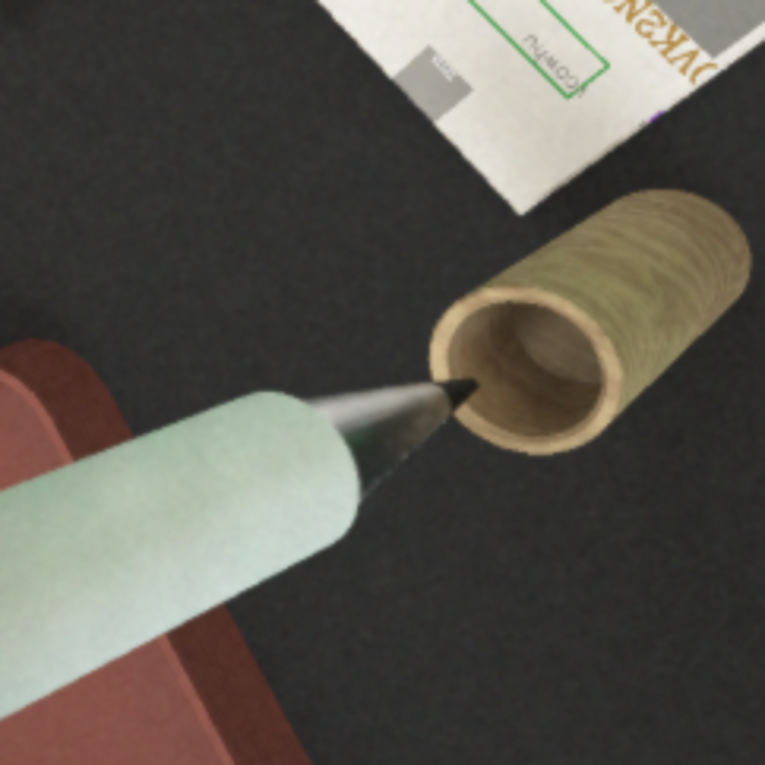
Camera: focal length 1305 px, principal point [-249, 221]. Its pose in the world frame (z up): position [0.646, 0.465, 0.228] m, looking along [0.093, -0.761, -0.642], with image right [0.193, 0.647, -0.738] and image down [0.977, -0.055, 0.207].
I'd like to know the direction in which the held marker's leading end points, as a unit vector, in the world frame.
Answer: [0.05, 0.10, -0.99]
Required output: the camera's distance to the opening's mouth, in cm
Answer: 18.5 cm
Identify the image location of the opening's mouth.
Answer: [519, 370]
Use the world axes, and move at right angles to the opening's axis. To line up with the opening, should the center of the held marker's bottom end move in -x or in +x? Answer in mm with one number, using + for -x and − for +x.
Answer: -2
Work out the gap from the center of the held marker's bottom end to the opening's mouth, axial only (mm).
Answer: 11 mm
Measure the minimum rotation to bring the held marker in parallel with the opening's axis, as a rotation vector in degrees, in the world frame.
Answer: [-6, 3, 0]
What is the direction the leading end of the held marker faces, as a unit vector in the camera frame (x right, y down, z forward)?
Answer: [0.81, -0.16, 0.56]
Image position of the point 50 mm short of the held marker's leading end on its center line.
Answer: [207, 504]
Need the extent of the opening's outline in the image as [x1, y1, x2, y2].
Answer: [445, 302, 599, 438]
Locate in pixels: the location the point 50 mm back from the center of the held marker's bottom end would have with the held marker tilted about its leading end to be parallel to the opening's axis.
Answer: [262, 541]
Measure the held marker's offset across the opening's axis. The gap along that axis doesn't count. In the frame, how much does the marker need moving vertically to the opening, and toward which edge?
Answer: 1 mm, toward the bottom edge
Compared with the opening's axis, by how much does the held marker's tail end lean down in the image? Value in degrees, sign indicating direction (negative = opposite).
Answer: -1
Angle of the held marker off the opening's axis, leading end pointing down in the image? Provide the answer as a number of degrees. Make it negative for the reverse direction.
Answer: 1
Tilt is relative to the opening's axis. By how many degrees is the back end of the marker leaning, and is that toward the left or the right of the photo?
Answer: 7°, toward the left.
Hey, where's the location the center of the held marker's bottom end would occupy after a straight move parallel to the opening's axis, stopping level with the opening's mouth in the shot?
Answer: [507, 357]
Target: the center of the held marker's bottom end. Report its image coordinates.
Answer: [471, 384]
